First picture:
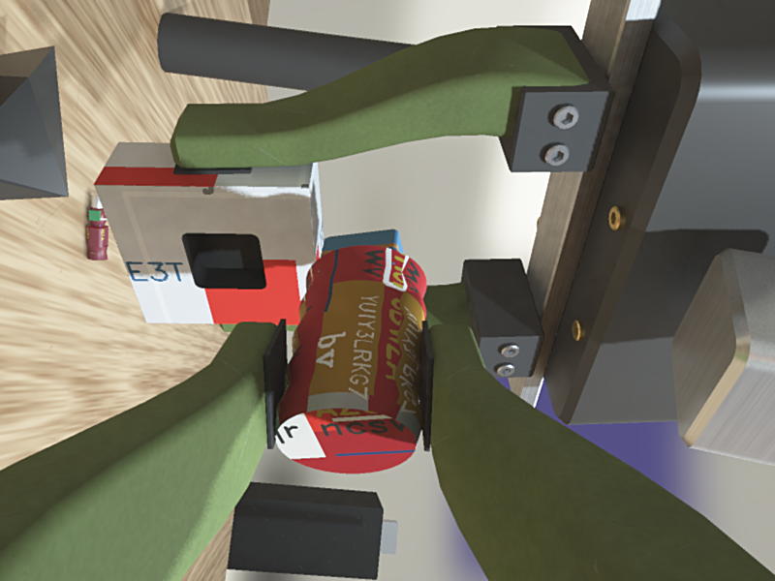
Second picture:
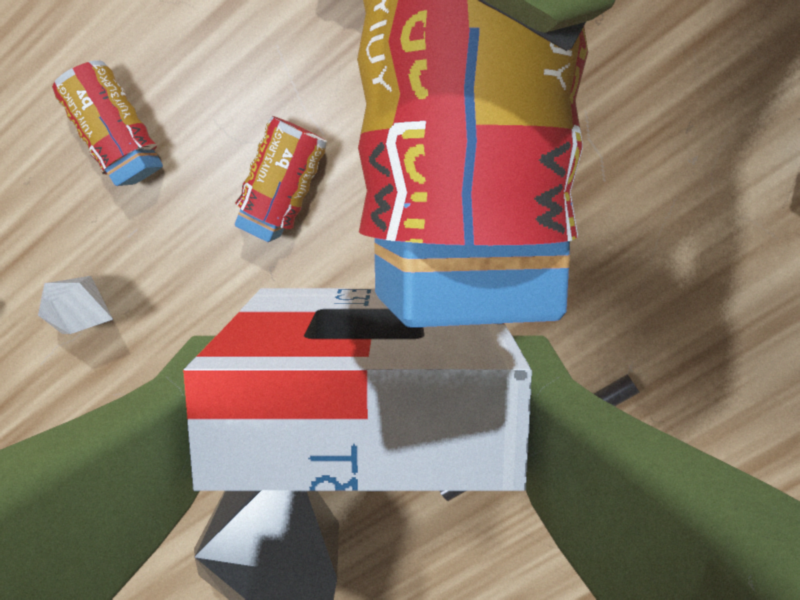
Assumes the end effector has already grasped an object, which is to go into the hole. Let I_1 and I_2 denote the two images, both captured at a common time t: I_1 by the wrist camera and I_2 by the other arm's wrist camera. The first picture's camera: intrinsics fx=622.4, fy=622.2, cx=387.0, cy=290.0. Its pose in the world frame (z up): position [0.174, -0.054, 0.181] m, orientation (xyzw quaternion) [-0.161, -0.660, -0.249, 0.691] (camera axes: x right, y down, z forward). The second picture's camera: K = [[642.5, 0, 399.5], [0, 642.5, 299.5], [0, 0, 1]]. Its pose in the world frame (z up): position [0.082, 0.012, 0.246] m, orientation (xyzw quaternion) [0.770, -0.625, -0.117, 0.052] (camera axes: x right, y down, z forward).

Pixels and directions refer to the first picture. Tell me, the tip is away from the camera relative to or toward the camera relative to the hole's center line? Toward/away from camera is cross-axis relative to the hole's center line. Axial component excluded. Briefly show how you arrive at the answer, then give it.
The first picture: tip at (368, 259), hole at (225, 262)
The second picture: tip at (462, 307), hole at (366, 322)
Let g be the gap along the axis, d the offset away from the first picture's camera, and s the offset to the right in the first picture
s ≈ 29.4 mm
In the first picture it looks -8.2 mm out along the axis: 0.7 g + 0.71 d - 0.1 s = -8.2
In the second picture it looks 9.3 mm across the axis (right is positive): -0.96 d - 0.27 s = 9.3
Solving: g = 10.7 mm, d = -18.0 mm
Answer: toward

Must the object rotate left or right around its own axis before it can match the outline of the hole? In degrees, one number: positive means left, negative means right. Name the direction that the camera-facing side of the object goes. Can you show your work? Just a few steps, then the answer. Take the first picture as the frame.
Across its tip, its midline runs from (335, 263) to (403, 256)
Matched to the hole, that would run from (333, 258) to (404, 261)
So it's rolled about 12° left
Answer: -12

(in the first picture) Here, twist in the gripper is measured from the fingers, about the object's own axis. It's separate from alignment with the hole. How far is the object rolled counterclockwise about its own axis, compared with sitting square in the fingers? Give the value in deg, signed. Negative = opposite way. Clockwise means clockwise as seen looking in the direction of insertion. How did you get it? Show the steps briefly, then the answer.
Across its tip, its midline runs from (335, 263) to (403, 256)
Square in the fingers, that would run from (333, 258) to (404, 261)
So it's rolled about 12° counterclockwise
Answer: 12

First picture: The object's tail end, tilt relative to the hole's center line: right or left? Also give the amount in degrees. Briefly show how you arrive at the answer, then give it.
Tip at (368, 259)
30 mm back along its center line: (353, 380)
If it were straight, that would be at (363, 381)
The difference has a component of 9.9 px left
At about 5.99 px/mm, that's 9.9 / 5.99 = 1.7 mm
Its tail end leans asin(1.7 / 30) = 3° that way, so its tip points right
Answer: 3 degrees left

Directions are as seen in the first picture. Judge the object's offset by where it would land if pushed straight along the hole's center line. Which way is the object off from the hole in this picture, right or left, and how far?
Right, 29.4 mm
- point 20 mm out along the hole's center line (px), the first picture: (206, 329)
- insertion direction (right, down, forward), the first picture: [0.01, -0.70, 0.71]
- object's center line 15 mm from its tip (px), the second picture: (466, 147)
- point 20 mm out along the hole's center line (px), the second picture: (364, 186)
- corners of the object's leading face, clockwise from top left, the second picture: (377, 297), (504, 292), (563, 320), (408, 327)
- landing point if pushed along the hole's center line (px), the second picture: (460, 411)
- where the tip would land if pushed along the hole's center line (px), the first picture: (370, 226)

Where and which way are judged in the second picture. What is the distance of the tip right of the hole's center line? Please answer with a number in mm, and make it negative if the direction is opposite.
11.3

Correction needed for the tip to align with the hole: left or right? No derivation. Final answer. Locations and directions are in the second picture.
left

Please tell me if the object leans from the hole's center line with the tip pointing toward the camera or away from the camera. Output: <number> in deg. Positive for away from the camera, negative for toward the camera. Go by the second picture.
-3

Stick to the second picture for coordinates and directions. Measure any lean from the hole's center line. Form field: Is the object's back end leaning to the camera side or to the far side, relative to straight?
The back end leans 3° to the far side.
